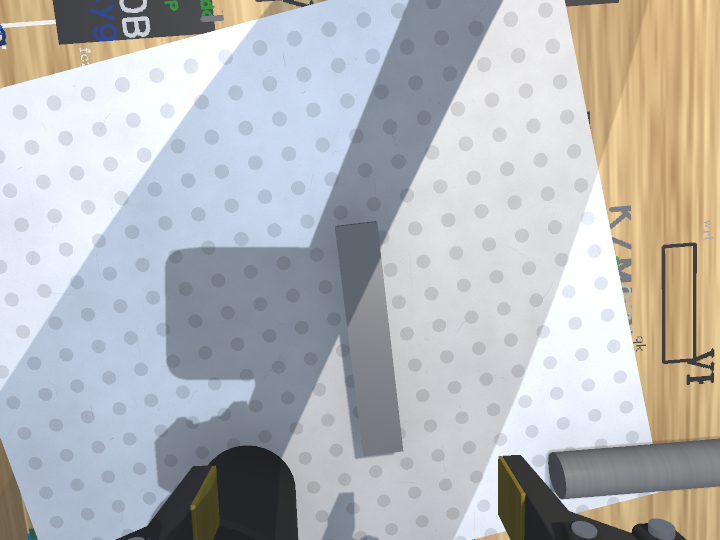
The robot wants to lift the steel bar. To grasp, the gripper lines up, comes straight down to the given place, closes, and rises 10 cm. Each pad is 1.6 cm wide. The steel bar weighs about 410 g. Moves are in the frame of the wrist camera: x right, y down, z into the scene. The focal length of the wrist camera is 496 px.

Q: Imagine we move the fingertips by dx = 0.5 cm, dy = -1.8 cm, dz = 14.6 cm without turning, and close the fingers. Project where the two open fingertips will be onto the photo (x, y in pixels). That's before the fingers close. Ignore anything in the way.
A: (301, 344) and (433, 340)

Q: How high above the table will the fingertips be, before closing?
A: 1.6 cm

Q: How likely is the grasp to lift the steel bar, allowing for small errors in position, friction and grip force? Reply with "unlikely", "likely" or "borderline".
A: borderline

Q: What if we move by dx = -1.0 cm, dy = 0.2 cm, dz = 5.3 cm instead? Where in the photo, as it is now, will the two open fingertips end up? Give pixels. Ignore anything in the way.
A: (232, 434) and (431, 428)

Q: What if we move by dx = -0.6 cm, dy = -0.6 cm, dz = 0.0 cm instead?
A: (196, 473) and (476, 463)

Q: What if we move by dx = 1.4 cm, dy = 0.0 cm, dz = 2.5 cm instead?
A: (286, 459) and (521, 451)

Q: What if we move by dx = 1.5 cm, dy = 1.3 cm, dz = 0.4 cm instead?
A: (278, 534) and (548, 524)

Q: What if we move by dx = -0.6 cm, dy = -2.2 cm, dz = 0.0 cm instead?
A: (195, 412) and (475, 403)

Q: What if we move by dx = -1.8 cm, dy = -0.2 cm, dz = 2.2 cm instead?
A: (180, 454) and (419, 446)
